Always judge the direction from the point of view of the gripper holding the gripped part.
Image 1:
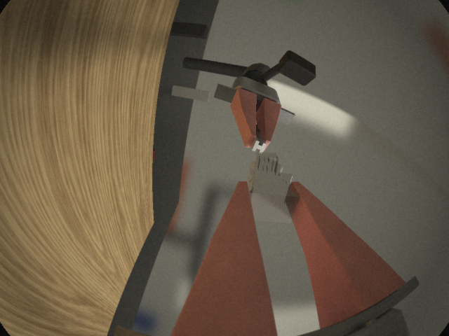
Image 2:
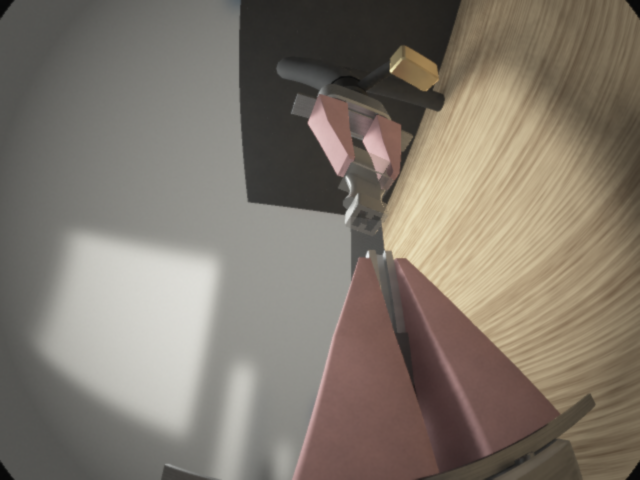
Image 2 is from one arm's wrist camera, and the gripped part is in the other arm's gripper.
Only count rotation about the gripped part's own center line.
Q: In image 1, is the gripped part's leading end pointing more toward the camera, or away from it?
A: away
